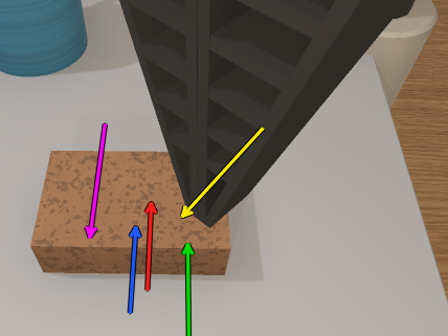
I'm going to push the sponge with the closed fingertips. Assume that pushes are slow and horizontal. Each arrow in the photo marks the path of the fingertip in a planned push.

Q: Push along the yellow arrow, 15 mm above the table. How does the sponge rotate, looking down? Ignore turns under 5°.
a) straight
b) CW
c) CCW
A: b
